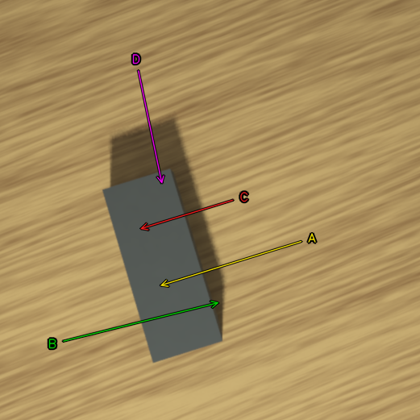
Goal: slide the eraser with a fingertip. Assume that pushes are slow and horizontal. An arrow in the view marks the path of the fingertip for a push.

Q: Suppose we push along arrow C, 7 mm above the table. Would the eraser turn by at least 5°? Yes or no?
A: Yes
